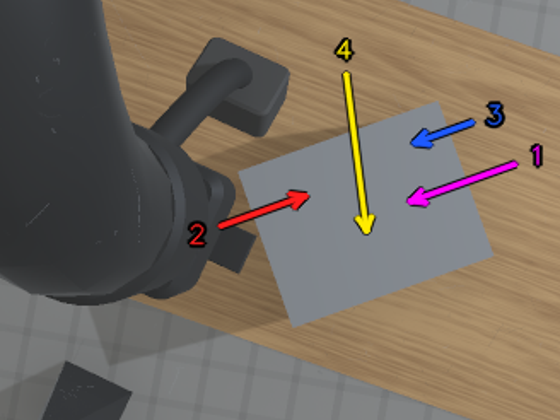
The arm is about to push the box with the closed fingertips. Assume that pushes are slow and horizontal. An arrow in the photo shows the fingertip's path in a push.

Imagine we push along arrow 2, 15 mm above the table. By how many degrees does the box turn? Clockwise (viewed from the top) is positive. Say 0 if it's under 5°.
10
